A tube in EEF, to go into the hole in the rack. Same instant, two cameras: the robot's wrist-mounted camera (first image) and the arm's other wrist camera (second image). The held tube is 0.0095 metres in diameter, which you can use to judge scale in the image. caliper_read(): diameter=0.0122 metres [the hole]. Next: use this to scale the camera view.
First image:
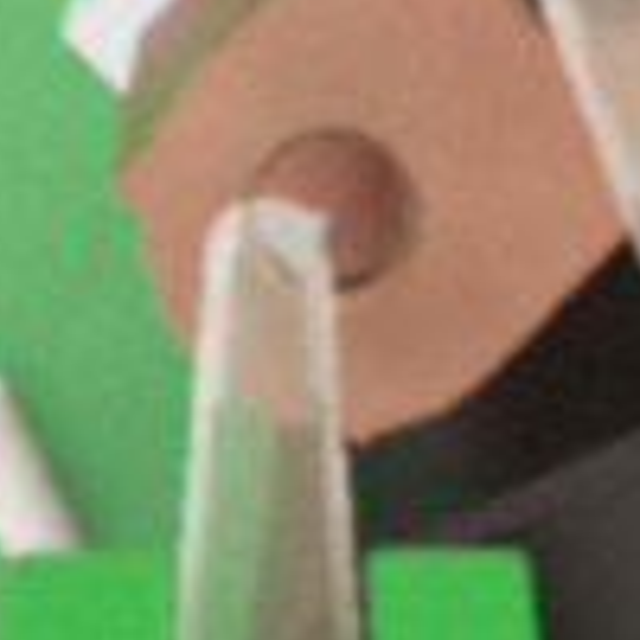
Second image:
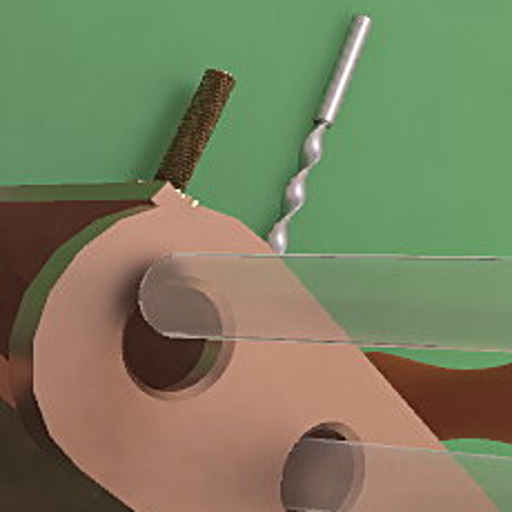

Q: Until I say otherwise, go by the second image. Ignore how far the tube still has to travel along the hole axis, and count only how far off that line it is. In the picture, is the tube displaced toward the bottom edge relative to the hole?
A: No
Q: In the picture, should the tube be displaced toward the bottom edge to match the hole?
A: Yes
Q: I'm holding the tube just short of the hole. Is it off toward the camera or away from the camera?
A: It's off toward the camera.
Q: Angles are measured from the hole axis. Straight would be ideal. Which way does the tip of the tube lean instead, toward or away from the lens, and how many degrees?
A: Toward the lens, 4°
